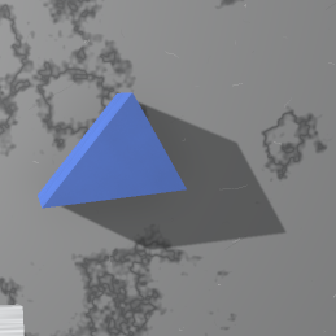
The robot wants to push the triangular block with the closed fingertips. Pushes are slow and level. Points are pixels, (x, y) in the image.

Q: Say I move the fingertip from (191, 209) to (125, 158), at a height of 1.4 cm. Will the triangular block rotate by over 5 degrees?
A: Yes
